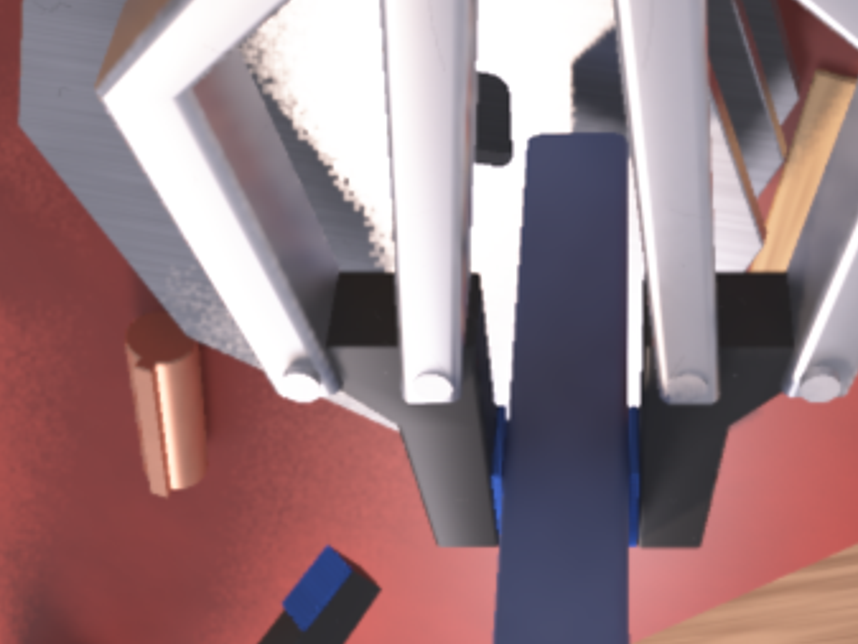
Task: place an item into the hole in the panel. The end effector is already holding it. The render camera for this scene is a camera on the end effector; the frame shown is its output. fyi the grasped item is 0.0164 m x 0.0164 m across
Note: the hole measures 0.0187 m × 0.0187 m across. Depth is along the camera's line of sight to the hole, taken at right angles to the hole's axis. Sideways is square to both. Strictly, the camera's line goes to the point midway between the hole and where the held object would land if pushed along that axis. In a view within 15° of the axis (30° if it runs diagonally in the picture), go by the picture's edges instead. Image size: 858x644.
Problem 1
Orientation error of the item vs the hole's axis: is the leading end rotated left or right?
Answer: Left
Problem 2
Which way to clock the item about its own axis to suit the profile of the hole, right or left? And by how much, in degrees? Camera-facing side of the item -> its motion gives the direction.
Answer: Right, 1.2 deg
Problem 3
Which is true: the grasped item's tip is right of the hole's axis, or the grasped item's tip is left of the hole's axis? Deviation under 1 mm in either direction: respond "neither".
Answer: Right
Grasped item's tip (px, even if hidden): (577, 173)
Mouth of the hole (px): (459, 116)
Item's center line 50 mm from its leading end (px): (570, 406)
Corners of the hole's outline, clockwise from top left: (399, 58), (510, 75), (515, 171), (411, 154)
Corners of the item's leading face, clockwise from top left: (527, 133), (625, 133), (624, 210), (532, 210)
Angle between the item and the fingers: 90.0 deg
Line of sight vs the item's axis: 39.1 deg
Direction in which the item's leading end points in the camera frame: [0.02, -0.83, 0.55]
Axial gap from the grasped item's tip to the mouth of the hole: 8 mm
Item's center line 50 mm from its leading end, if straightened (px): (495, 394)
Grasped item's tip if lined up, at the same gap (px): (444, 146)
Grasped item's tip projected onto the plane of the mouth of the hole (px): (589, 142)
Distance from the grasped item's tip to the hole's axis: 23 mm
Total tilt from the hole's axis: 12.4 deg
